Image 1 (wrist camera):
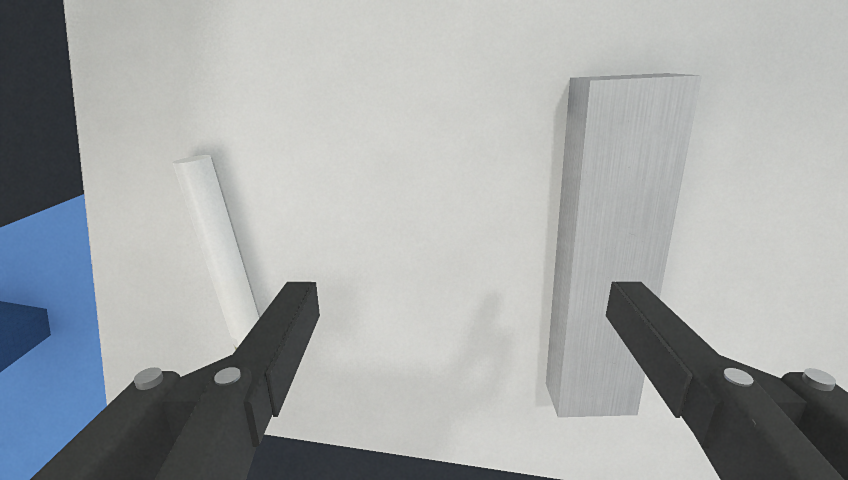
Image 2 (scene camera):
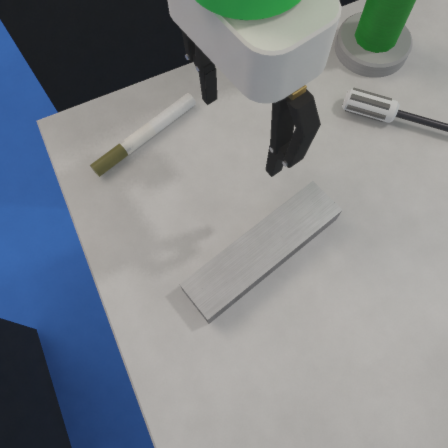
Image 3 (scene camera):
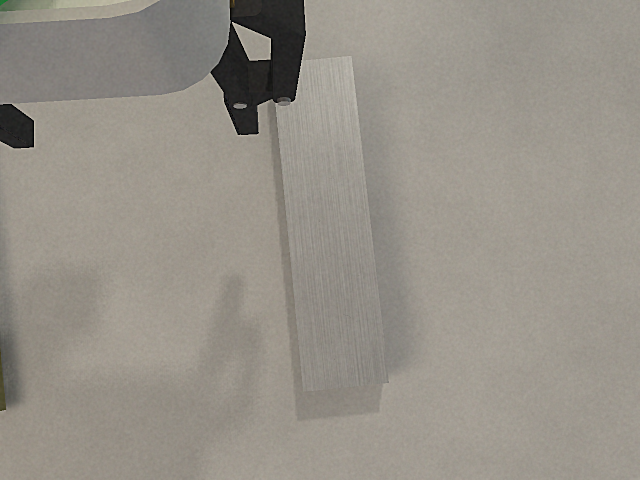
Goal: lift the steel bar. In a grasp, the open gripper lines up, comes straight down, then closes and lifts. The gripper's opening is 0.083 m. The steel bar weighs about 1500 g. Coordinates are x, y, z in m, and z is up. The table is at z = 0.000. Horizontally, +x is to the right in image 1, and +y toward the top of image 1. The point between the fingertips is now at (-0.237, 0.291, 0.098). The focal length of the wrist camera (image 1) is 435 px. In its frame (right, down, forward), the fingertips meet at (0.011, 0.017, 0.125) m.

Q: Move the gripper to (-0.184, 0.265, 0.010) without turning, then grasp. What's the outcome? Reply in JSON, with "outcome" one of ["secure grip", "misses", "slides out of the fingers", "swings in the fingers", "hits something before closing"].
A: {"outcome": "hits something before closing"}
